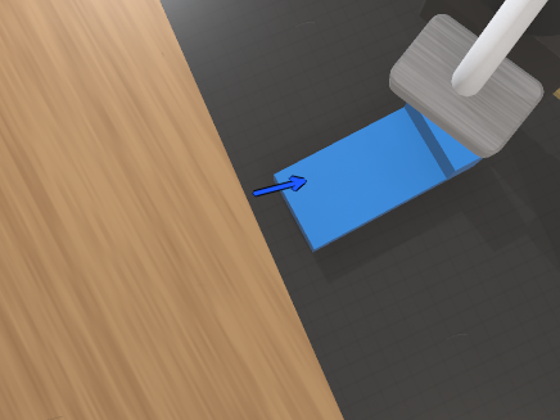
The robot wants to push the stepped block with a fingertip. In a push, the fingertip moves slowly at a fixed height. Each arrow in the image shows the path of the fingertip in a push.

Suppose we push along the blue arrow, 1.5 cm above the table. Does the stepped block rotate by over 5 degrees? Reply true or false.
false
